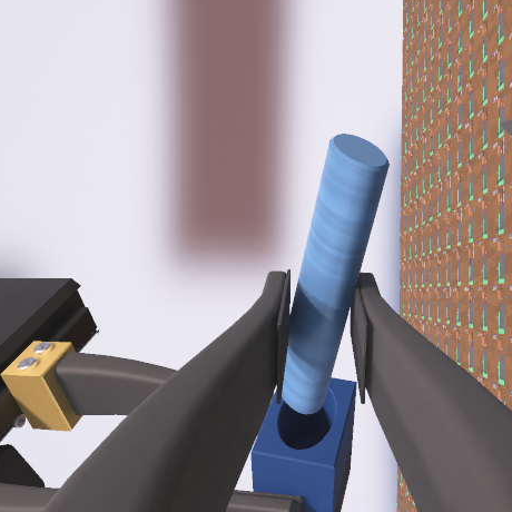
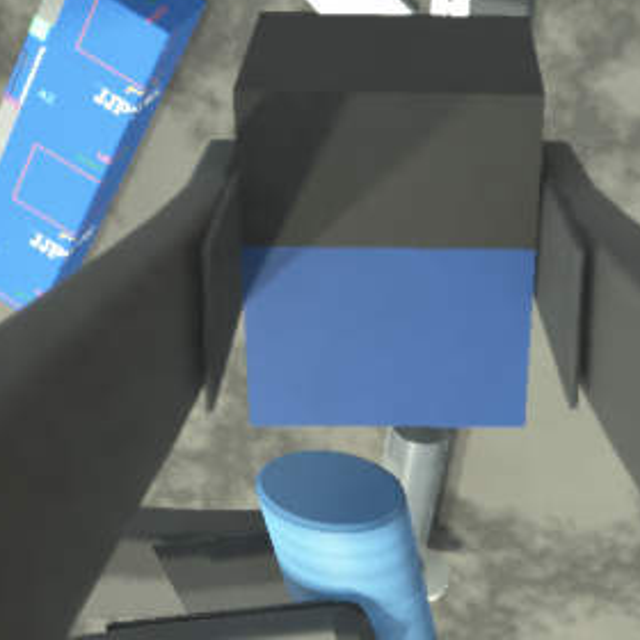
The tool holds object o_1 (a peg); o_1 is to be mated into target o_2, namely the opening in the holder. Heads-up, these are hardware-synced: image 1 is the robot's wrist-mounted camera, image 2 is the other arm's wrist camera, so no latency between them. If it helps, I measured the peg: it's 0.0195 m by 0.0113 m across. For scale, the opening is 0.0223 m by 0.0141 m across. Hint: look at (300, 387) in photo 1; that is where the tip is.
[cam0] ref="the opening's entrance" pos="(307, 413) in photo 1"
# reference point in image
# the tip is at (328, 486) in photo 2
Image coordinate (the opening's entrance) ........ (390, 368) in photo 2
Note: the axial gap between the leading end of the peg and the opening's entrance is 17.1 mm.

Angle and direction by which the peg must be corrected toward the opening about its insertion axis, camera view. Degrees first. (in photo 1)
23° clockwise
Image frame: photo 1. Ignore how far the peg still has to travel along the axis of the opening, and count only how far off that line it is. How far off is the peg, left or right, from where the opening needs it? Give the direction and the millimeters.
1.9 mm left
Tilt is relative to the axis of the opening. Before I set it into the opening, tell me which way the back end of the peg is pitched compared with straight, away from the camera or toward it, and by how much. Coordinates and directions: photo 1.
Away from the camera by 6°
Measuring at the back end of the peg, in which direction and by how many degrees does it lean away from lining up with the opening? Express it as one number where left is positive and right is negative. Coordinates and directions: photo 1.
-11°
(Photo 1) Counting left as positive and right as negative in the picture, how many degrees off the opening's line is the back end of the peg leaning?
-11°
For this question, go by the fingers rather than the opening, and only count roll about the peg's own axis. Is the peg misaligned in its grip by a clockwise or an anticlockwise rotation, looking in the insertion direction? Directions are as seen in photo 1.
Anticlockwise
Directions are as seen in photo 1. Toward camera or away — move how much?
7.0 mm away from the camera.
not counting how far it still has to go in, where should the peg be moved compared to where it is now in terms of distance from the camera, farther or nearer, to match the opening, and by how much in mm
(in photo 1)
farther, 7.0 mm
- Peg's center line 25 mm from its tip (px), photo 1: (322, 297)
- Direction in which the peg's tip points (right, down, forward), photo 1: [-0.24, 0.88, 0.42]
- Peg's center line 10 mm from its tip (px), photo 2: (342, 539)
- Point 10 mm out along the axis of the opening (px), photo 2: (390, 439)
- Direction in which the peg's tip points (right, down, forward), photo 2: [-0.12, -0.83, -0.55]
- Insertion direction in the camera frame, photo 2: [0.03, -0.91, -0.41]
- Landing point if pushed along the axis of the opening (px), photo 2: (326, 368)
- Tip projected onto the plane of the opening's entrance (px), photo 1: (299, 435)
